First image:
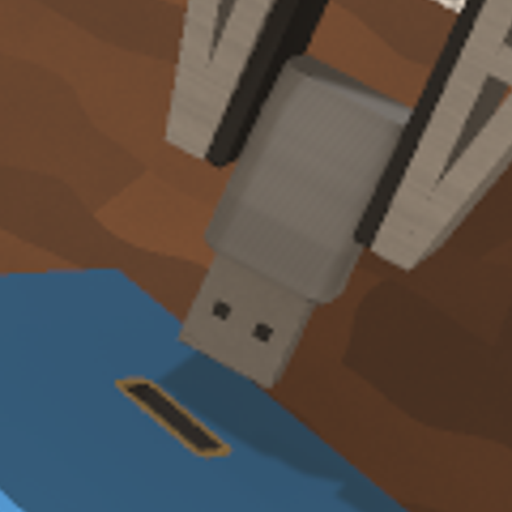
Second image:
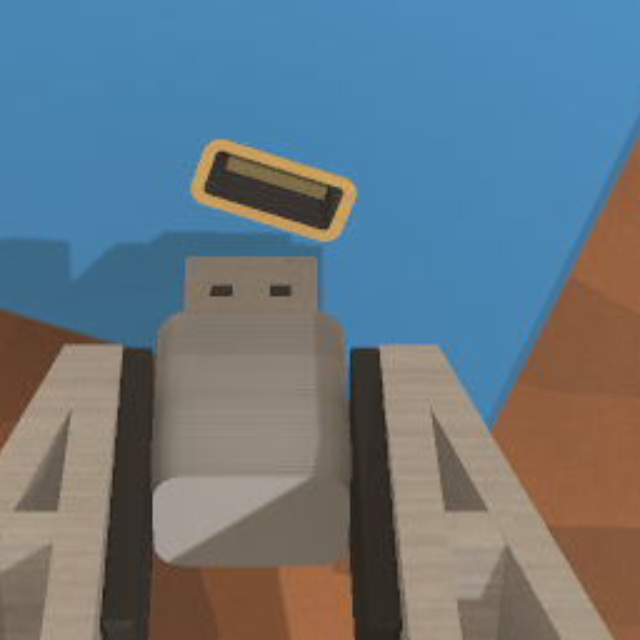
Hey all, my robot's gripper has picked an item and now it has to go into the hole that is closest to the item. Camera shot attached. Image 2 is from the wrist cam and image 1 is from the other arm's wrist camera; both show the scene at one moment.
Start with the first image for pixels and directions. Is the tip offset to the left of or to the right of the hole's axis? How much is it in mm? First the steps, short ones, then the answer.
Tip at (227, 360), hole at (173, 417)
Gap along the axis ≈ 7.5 mm
Pushed straight in, it lands at (197, 414)
Its miss has a component of 20.0 px right
Scale that way ≈ 8.83 px/mm
Offset = 20.0 / 8.83 = 2.3 mm
=> 2.3 mm right
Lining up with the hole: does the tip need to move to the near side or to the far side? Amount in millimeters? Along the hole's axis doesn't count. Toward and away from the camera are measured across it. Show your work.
The first image: tip at (227, 360), hole at (173, 417)
The second image: tip at (251, 275), hole at (273, 190)
Let g be the gap along the axis, d the offset away from the first image's camera, and s the offset to the right in the first image
s ≈ 2.3 mm
In the first image it looks 8.6 mm out along the axis: 0.92 g + 0.39 d = 8.6
In the second image it looks 8.0 mm out along the axis: 0.51 g + 0.83 d + 0.22 s = 8.0
Solving: g = 7.5 mm, d = 4.4 mm
=> 4.4 mm to the near side
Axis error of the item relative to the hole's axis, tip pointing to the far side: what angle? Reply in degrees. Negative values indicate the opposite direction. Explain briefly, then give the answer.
If it were straight, the item would be seen about 69° from end-on
It's seen about 71° from end-on
Its rear end leans 71 - 69 = 2° to the far side, so its tip points to the near side
=> -2
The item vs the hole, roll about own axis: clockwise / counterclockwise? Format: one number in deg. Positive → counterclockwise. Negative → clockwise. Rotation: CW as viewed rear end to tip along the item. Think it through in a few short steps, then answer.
Across its tip, its midline runs from (182, 335) to (273, 385)
Matched to the hole, that would run from (189, 333) to (266, 388)
So it's rolled about 18° counterclockwise
=> 18
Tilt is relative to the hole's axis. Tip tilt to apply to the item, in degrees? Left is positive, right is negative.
+4°
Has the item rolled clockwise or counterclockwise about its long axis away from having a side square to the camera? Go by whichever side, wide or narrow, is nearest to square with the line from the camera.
Clockwise
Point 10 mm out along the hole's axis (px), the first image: (213, 344)
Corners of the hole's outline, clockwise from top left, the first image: (122, 386), (147, 383), (224, 448), (199, 452)
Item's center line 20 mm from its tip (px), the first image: (300, 205)
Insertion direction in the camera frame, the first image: [-0.46, 0.80, 0.39]
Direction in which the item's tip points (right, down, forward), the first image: [-0.41, 0.84, 0.36]
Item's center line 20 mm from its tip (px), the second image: (251, 409)
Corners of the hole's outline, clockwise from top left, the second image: (217, 148), (345, 189), (327, 232), (201, 192)
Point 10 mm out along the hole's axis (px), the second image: (266, 247)
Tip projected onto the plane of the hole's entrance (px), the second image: (256, 232)
